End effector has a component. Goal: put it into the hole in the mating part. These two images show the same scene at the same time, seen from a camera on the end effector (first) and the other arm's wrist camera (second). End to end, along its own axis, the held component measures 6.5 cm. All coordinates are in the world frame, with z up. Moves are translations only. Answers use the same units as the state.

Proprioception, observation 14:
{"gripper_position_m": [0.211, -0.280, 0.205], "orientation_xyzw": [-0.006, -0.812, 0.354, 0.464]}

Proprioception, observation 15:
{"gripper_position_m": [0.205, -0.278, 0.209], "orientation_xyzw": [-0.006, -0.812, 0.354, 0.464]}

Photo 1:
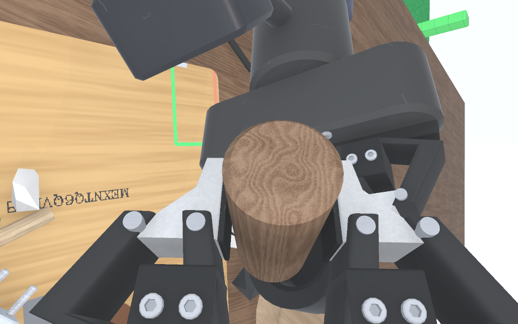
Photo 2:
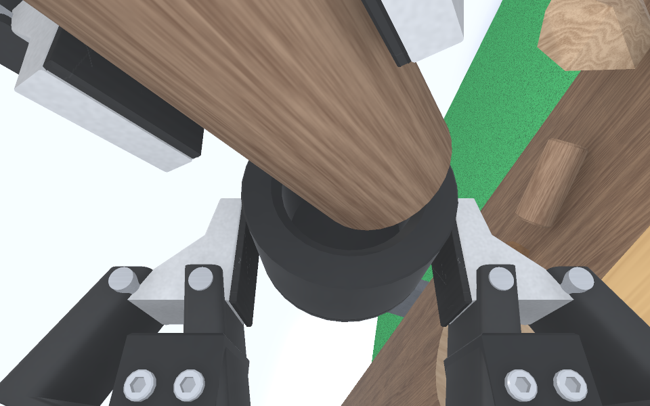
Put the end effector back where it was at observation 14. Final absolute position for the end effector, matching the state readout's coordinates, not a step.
[0.211, -0.280, 0.205]
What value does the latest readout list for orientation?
[-0.006, -0.812, 0.354, 0.464]
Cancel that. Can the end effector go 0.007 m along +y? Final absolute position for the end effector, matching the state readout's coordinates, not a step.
[0.205, -0.271, 0.209]
